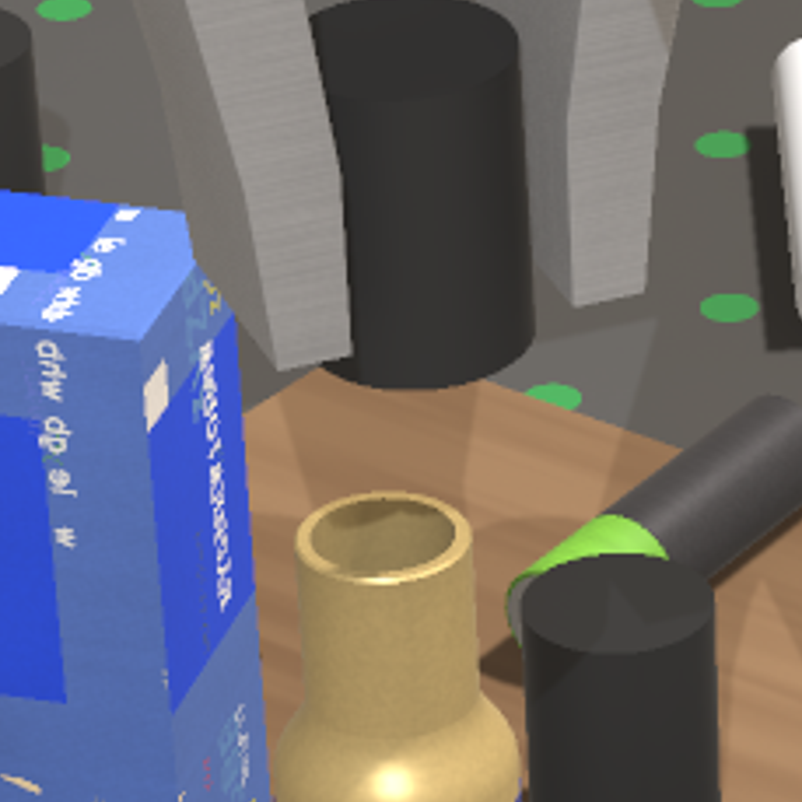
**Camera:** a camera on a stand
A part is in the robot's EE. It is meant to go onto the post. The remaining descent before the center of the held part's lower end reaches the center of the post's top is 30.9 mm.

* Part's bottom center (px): x=420, y=335
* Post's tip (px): x=382, y=534
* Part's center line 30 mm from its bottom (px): x=399, y=49
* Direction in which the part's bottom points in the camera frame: [0.00, 0.83, 0.55]
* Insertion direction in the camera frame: [-0.02, 0.83, 0.55]
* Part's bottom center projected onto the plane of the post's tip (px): x=435, y=615
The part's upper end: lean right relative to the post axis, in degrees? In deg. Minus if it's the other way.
-1
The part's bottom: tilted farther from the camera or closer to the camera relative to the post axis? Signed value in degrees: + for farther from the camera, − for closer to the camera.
0
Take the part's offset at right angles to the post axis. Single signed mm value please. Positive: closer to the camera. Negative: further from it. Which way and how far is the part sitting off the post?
15.8
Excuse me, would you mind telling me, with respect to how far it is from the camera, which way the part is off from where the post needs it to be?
Too near the camera
